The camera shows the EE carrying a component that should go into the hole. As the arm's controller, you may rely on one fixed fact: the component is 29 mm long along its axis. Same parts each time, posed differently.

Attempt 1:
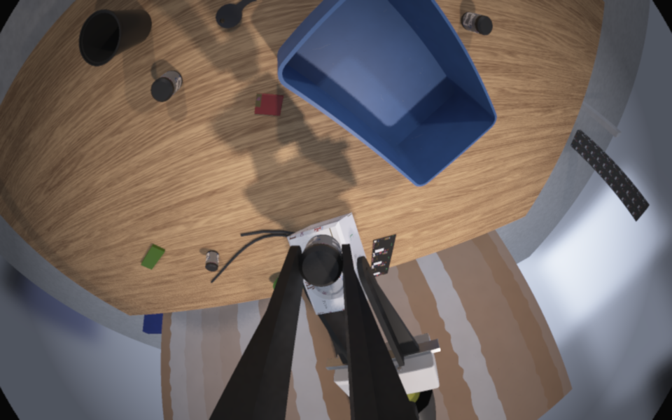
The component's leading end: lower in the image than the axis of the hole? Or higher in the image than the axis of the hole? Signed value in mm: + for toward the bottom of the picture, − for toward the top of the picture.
-21.1

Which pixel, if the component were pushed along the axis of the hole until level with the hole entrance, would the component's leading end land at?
(326, 248)

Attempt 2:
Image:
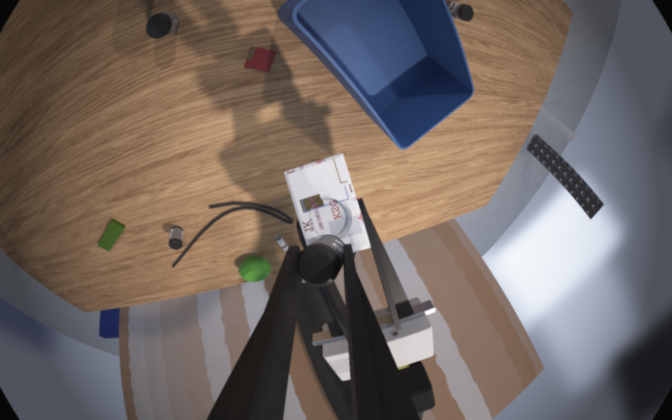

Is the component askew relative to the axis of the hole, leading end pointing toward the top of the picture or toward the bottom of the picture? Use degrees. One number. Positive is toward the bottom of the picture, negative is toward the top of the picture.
0

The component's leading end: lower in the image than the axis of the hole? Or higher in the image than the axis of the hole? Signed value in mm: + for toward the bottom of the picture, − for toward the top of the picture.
18.7

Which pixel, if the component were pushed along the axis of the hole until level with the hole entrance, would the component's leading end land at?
(329, 250)

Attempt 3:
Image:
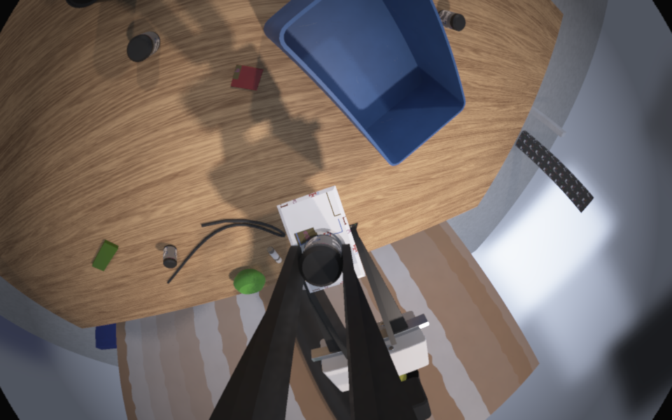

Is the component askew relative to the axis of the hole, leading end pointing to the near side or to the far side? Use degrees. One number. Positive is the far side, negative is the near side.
0

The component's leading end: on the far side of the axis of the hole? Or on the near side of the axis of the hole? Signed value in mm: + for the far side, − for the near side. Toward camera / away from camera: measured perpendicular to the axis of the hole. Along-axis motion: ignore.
0.0

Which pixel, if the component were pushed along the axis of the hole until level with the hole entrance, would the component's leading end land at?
(323, 251)

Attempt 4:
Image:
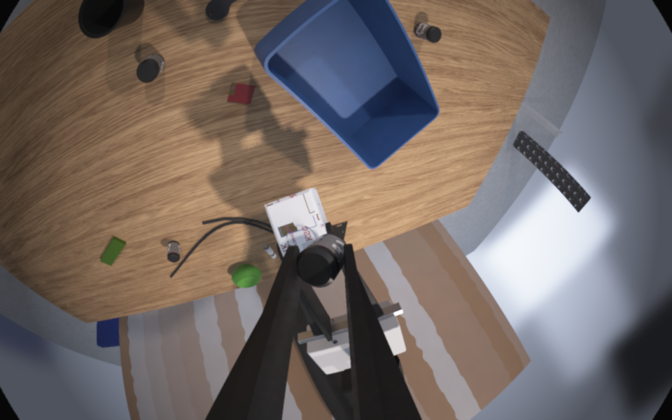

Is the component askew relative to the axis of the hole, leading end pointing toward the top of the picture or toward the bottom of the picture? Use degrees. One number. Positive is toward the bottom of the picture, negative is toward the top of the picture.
-4

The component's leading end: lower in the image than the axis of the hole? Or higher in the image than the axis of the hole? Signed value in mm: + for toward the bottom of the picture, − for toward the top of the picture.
-2.7

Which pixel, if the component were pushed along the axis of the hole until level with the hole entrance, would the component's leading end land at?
(332, 238)

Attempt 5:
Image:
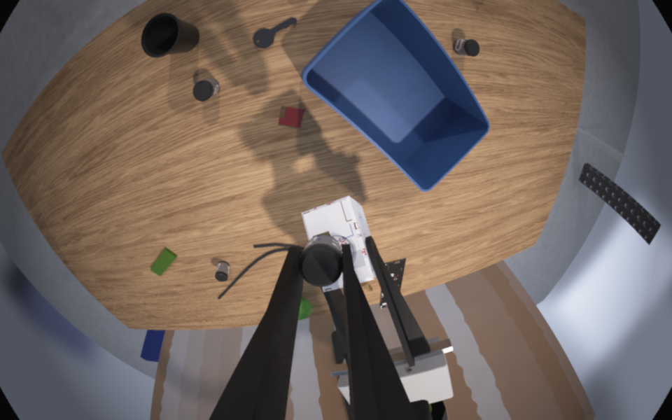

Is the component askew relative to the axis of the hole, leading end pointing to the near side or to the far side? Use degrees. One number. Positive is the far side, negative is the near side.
14

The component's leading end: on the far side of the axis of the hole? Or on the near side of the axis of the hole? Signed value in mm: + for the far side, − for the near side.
1.6

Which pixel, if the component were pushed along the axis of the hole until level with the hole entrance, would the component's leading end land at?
(333, 249)

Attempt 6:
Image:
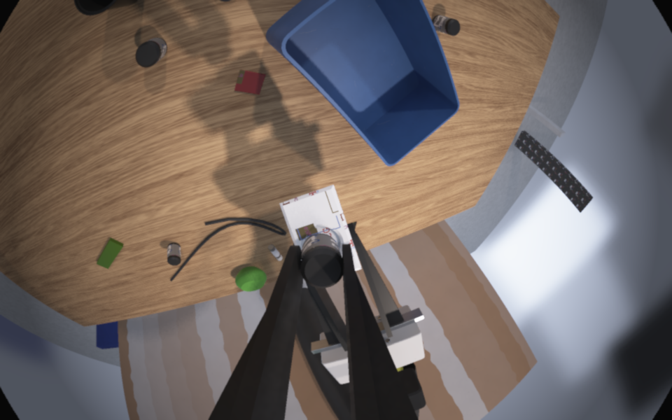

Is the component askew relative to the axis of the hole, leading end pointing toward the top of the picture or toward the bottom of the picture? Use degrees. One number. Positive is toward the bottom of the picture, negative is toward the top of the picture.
-5

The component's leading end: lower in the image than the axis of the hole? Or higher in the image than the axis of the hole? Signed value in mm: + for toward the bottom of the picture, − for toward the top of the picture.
-0.5

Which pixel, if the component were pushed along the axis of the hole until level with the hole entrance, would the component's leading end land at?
(321, 244)

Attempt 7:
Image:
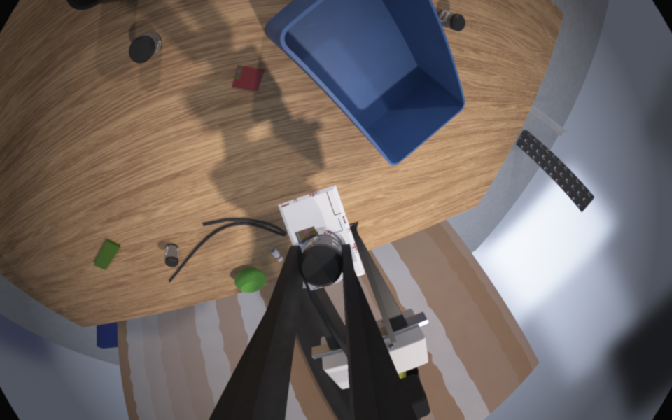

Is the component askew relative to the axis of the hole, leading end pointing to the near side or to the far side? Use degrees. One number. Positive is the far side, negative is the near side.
0

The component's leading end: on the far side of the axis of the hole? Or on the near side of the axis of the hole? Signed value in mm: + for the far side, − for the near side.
0.1

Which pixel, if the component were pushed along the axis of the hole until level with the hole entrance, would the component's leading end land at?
(323, 249)

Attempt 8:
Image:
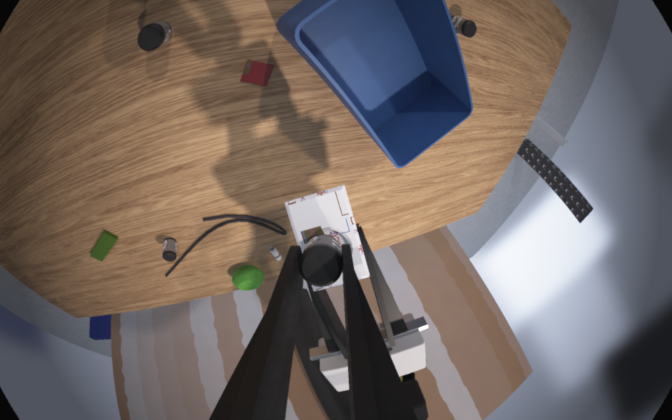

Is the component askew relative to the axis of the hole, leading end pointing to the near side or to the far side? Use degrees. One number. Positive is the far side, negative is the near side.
0

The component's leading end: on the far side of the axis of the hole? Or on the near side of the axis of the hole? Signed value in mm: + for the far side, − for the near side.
1.1

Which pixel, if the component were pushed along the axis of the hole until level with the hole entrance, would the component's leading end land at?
(323, 251)
